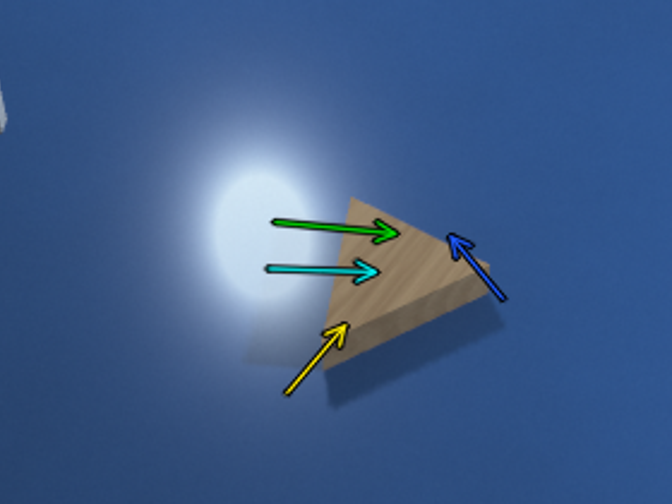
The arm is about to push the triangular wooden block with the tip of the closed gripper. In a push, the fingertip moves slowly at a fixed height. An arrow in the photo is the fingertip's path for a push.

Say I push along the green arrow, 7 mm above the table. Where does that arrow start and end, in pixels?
From [274, 222] to [395, 233]

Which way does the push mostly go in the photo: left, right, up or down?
right

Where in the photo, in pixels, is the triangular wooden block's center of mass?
[388, 280]

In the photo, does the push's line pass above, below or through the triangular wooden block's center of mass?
Above it

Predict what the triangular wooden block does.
It slides, and turns clockwise by about 30° (seen from above).
